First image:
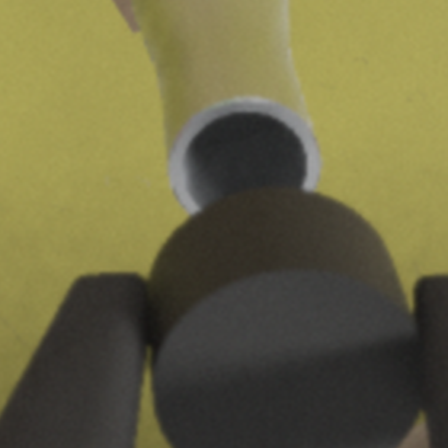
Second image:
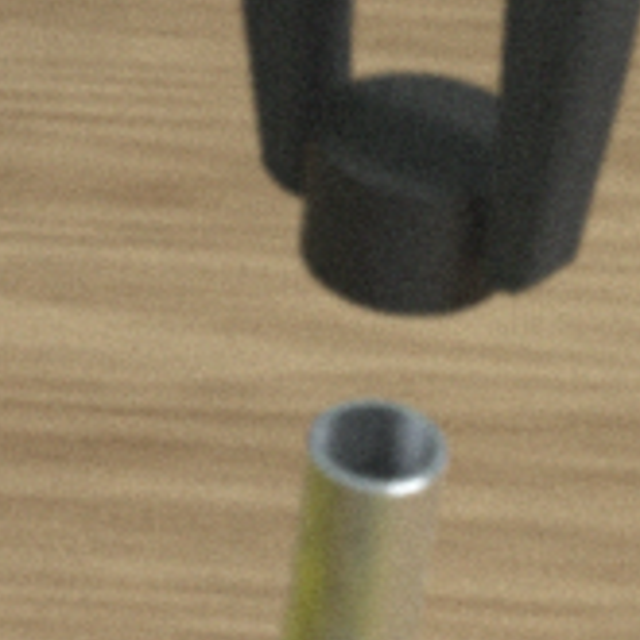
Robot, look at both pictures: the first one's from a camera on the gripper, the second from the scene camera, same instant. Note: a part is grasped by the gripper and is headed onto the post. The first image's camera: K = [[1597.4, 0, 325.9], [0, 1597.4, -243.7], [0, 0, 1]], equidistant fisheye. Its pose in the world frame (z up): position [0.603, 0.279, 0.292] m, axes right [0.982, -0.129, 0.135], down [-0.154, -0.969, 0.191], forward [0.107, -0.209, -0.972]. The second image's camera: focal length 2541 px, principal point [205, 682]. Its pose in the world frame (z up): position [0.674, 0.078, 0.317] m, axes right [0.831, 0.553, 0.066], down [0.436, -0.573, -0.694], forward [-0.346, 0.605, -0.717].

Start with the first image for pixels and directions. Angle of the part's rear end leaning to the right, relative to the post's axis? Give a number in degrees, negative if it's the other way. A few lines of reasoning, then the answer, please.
Leading end at [271, 296]
10 mm back along its center line: [289, 377]
If it were straight, that would be at [288, 377]
The difference has a component of 0.0 px to the right
At about 16.58 px/mm, that's 0.0 / 16.58 = 0.0 mm
Its rear end leans asin(0.0 / 10) = 0° that way
Final answer: 0

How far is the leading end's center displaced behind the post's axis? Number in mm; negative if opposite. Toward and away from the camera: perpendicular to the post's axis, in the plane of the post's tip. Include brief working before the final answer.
The first image: leading end at [271, 296], post at [245, 168]
The second image: leading end at [404, 254], post at [377, 442]
Let g be the gap along the axis, d the offset away from the first image's camera, and s the offset to the right in the first image
s ≈ 0.0 mm
In the first image it looks 8.7 mm out along the axis: 0.44 g + 0.9 d = 8.7
In the second image it looks 14.7 mm out along the axis: 0.77 g - 0.59 d - 0.26 s = 14.7
Solving: g = 19.3 mm, d = 0.2 mm
Final answer: 0.2
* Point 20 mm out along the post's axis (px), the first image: [272, 298]
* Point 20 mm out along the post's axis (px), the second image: [407, 246]
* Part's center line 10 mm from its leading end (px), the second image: [420, 146]
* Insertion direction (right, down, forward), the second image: [-0.07, 0.69, 0.72]
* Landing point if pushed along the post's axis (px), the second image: [376, 443]
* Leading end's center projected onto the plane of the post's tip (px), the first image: [245, 170]

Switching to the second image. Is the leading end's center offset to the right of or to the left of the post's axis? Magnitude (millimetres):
Left, 0.1 mm
